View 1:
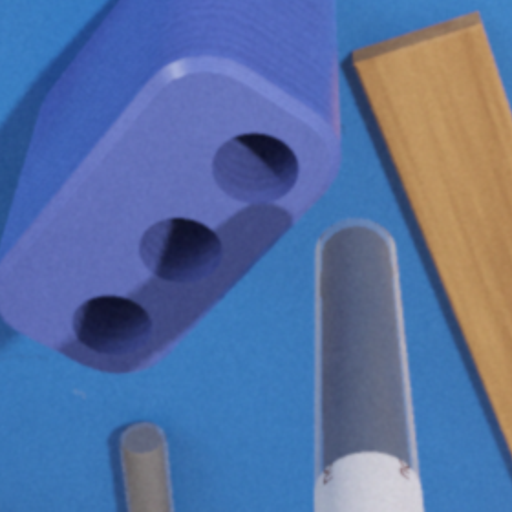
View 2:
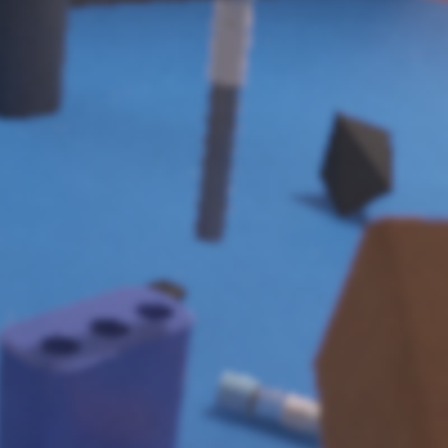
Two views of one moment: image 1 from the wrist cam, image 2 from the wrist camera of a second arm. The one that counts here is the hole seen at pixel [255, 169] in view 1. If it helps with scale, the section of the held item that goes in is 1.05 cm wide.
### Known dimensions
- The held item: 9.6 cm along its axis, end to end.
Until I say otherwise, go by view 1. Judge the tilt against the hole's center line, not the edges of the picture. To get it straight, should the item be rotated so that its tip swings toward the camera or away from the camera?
Toward the camera
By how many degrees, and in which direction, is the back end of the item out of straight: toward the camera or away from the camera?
8°, toward the camera
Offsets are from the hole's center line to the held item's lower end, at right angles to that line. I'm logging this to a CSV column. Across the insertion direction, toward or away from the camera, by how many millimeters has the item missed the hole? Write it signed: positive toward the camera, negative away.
4
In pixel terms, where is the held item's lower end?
[355, 249]
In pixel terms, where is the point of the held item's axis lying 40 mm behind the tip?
[365, 444]
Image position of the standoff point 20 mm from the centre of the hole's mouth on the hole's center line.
[250, 254]
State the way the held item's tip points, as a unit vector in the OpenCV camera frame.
[-0.02, -0.49, 0.87]
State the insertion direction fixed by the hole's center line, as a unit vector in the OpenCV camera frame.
[-0.03, -0.61, 0.79]
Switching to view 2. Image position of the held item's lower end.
[208, 239]
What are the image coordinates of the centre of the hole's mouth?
[154, 311]
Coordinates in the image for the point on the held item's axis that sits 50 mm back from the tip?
[226, 74]
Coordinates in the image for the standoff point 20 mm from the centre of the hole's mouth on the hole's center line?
[160, 251]
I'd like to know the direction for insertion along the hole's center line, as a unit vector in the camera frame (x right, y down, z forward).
[-0.05, 0.90, 0.42]
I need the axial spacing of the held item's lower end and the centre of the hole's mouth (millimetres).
24 mm
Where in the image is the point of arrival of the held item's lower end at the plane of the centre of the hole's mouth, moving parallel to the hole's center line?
[200, 311]
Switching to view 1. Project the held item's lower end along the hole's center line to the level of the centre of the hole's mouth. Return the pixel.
[350, 145]
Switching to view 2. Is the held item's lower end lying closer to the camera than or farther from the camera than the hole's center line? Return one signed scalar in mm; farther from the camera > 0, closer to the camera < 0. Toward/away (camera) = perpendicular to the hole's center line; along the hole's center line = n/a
3
